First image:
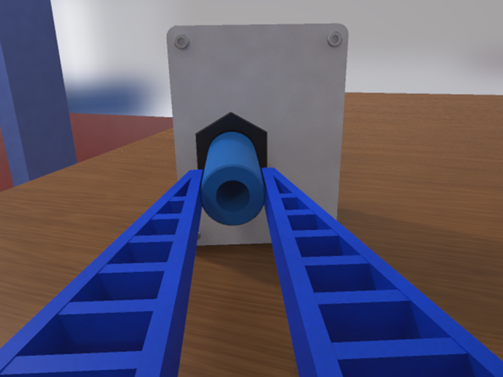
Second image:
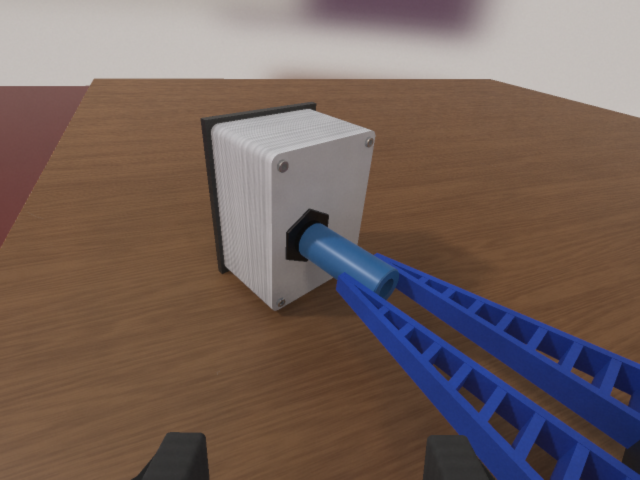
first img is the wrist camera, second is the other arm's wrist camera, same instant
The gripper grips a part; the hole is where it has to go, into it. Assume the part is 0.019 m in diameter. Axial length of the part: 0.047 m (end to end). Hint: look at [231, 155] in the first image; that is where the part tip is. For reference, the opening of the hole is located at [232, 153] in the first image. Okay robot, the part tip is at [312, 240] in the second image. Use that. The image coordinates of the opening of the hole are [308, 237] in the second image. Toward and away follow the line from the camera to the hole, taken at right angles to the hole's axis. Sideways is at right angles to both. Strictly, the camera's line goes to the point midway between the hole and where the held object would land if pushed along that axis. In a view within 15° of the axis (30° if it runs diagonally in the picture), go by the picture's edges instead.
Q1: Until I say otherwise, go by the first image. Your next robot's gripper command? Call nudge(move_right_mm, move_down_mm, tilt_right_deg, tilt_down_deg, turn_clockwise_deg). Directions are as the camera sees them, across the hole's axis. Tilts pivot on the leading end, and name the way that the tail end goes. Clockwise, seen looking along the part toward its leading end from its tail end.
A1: nudge(0.1, -0.1, 0, 0, 0)
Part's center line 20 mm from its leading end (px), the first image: [232, 169]
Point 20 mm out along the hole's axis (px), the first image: [232, 167]
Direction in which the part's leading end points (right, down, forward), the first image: [-0.04, -0.33, 0.94]
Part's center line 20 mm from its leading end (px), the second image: [340, 258]
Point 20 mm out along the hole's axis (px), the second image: [336, 255]
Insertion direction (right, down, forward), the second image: [-0.68, -0.45, 0.57]
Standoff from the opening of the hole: 3.1 mm
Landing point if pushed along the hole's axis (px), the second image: [308, 237]
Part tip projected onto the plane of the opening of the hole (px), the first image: [231, 153]
